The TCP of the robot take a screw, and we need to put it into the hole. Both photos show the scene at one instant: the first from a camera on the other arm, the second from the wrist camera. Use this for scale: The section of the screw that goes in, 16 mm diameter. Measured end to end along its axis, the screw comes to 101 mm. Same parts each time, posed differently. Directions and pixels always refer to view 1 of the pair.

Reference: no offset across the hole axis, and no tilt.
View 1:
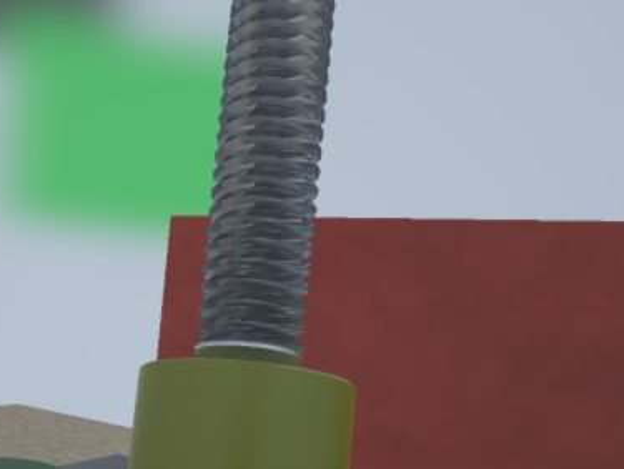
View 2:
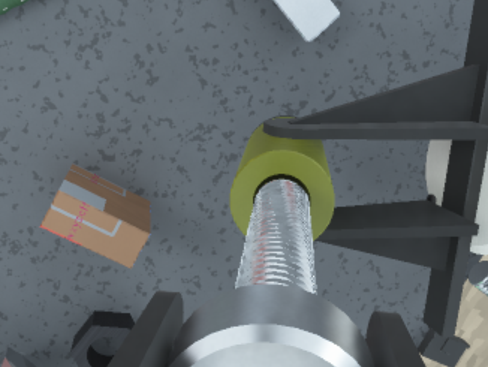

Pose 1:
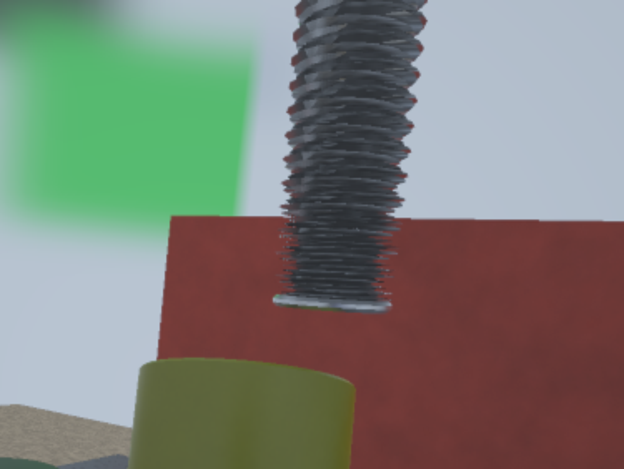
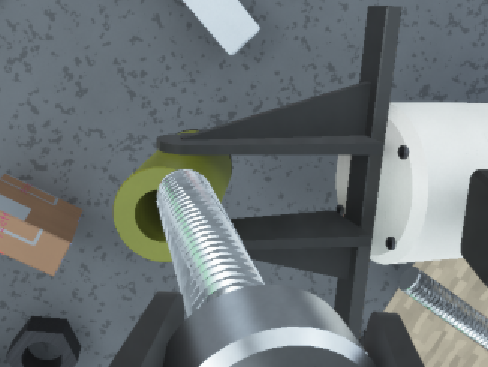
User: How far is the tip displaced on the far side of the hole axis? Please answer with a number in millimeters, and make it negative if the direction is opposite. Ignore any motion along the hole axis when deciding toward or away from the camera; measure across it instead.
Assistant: -7
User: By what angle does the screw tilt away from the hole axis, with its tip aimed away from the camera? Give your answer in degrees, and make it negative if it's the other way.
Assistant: 17
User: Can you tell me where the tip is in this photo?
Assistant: (330, 308)
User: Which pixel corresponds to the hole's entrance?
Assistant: (246, 378)

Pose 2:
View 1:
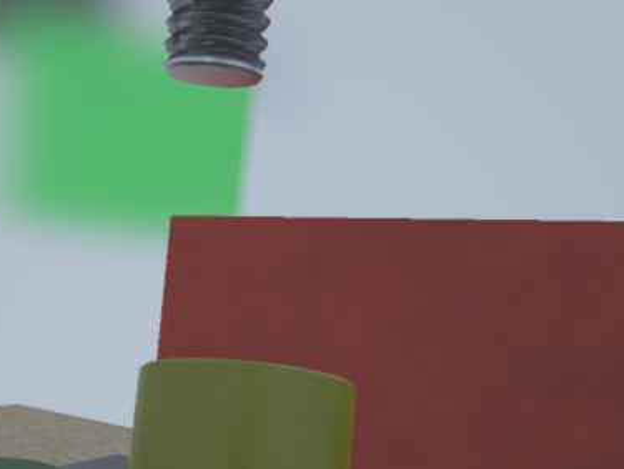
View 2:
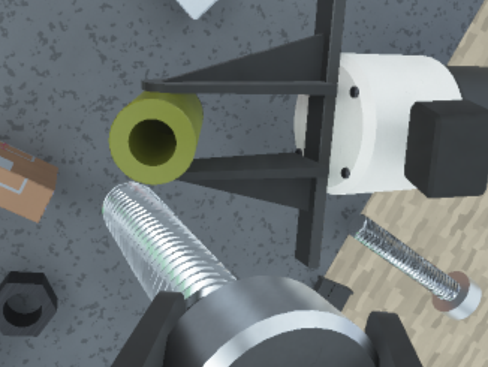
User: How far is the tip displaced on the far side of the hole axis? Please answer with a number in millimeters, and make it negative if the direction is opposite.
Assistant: 1
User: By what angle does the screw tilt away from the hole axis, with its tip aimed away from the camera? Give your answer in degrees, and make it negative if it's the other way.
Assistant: 21
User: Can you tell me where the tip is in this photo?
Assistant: (212, 77)
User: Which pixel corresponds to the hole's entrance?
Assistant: (246, 378)

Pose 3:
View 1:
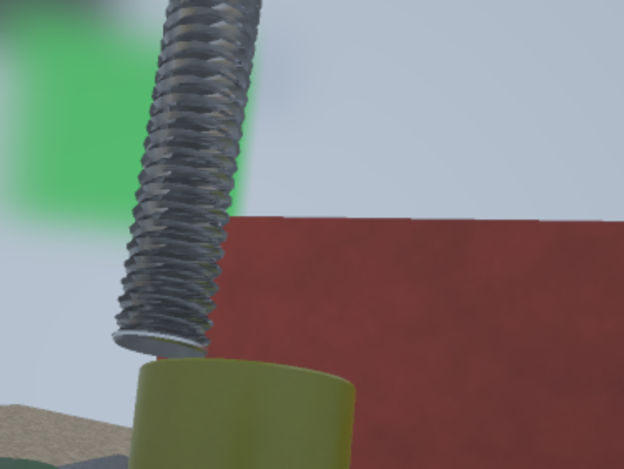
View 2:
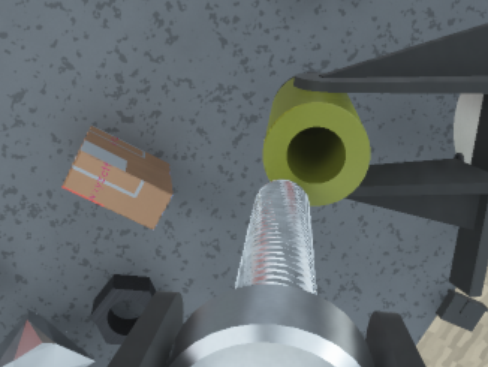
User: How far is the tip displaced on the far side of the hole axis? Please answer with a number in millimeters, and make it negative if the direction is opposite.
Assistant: 10
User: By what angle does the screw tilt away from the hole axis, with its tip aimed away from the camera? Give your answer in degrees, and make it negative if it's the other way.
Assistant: 0
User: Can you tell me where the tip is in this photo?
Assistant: (159, 349)
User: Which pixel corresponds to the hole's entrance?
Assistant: (246, 378)

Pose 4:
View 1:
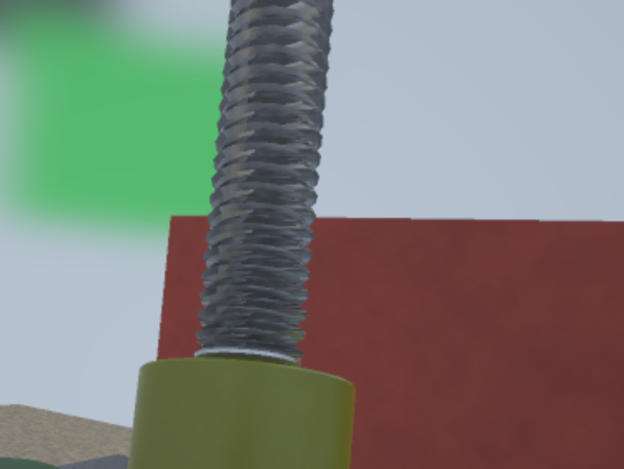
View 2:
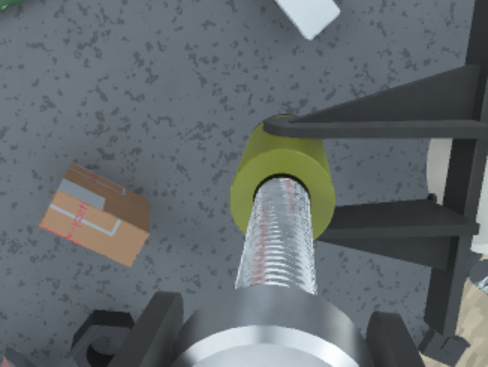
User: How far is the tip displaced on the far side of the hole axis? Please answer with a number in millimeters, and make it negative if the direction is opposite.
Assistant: 0
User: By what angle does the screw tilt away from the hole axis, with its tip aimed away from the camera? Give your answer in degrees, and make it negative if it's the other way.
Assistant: 0
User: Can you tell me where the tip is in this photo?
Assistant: (247, 366)
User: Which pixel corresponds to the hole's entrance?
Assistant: (246, 378)

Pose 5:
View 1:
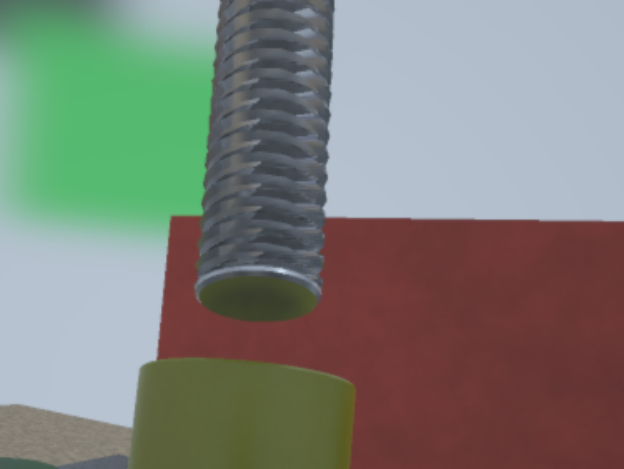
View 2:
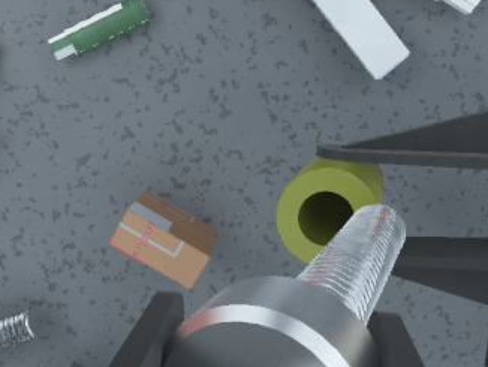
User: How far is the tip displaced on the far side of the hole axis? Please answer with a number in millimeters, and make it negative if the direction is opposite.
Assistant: -15
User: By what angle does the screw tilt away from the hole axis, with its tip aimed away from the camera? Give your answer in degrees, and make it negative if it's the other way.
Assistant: -7
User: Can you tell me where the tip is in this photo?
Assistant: (257, 301)
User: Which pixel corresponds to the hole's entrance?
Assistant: (246, 378)
